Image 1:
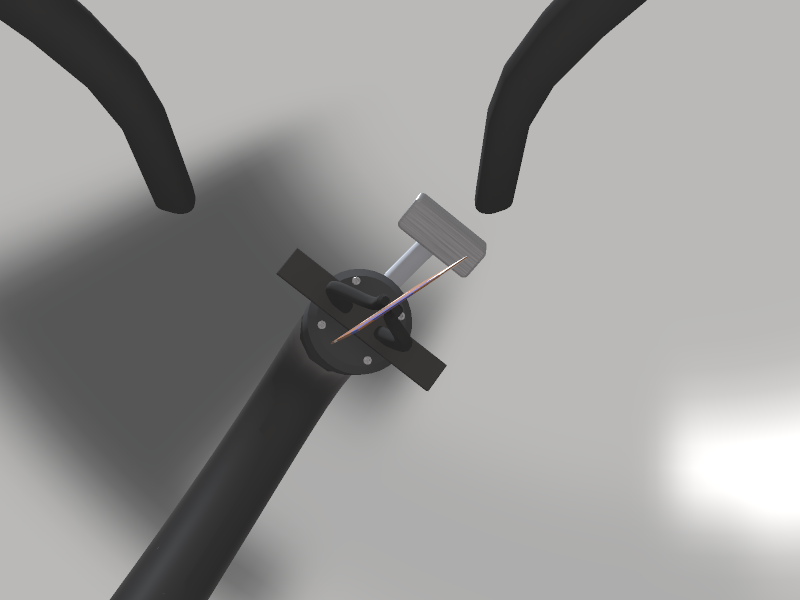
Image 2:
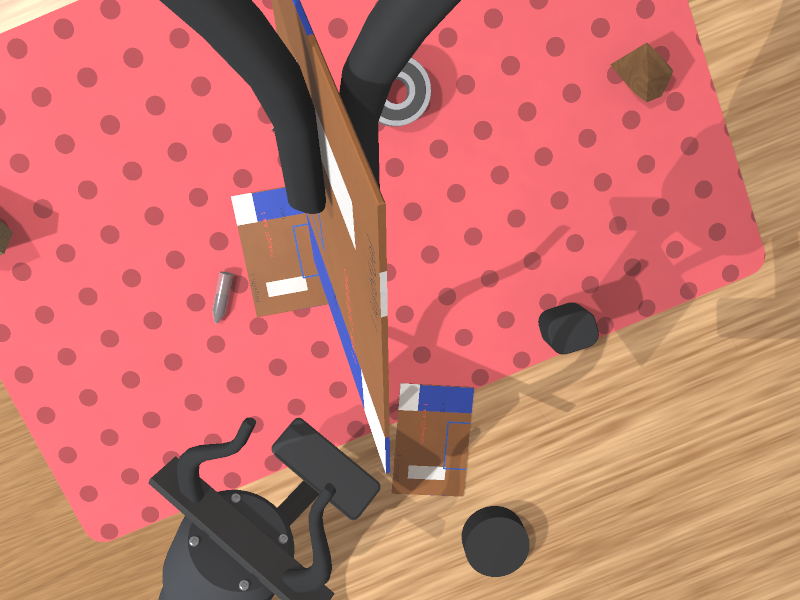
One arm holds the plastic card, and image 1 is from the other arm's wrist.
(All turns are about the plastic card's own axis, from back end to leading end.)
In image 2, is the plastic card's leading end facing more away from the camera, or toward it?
Away
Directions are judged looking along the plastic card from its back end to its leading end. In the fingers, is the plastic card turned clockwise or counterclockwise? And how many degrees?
Counterclockwise, 19°
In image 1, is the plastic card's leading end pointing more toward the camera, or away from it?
Toward
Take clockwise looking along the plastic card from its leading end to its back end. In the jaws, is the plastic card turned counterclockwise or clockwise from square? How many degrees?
Clockwise, 19°
